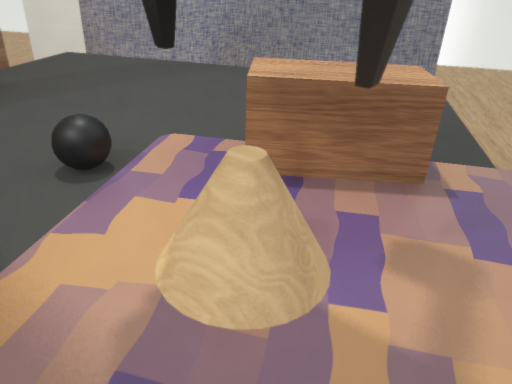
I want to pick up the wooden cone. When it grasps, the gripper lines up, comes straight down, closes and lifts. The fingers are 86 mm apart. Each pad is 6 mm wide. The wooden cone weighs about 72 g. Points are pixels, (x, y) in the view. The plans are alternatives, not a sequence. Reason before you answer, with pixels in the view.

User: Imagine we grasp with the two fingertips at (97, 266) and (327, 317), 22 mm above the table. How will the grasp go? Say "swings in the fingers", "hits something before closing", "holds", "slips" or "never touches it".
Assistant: Way in: clear.
Between the pads: nothing. They close 15 mm to the side of it.
Answer: never touches it

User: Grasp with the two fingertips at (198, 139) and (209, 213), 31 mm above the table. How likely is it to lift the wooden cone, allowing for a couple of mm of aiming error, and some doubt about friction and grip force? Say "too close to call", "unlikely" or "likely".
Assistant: Way in: a finger hits the wooden cone at (215, 182).
Answer: unlikely
